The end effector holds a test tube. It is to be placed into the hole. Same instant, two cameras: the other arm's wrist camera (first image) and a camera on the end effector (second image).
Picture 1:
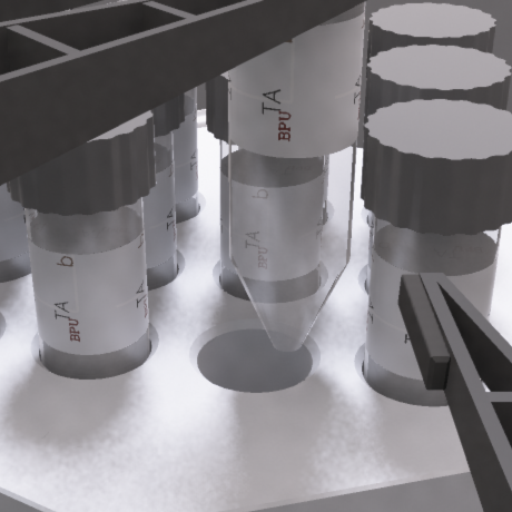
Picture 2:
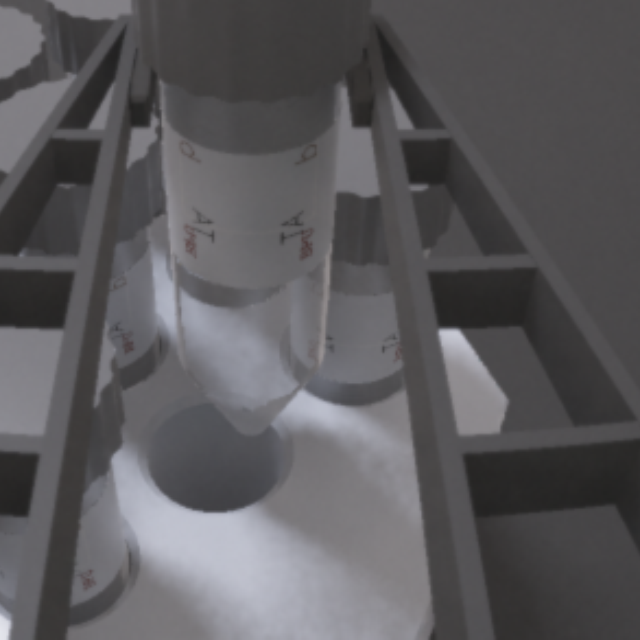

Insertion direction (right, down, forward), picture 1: [0.03, 0.87, 0.49]
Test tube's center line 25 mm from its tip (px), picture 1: [289, 239]
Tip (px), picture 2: [251, 422]
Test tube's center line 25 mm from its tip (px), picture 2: [251, 332]
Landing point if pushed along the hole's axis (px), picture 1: [286, 360]
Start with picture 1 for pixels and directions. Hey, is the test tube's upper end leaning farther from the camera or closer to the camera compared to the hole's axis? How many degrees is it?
0 deg
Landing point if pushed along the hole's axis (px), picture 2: [251, 436]
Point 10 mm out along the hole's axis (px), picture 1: [254, 314]
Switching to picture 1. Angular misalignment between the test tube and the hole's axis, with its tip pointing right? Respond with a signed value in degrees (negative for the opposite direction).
0
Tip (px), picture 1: [287, 343]
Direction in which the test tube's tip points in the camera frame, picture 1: [0.03, 0.87, 0.49]
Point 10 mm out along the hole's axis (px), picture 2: [214, 418]
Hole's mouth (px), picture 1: [254, 353]
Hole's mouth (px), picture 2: [215, 450]
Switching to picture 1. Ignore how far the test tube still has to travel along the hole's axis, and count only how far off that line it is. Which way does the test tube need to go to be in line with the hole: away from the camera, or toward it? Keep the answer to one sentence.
It needs to go away from the camera.
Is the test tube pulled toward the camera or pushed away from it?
pulled
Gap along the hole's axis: 4.3 mm
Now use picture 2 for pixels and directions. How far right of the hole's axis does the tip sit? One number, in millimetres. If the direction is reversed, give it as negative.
6.5
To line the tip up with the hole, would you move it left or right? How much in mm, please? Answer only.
6.5 mm left
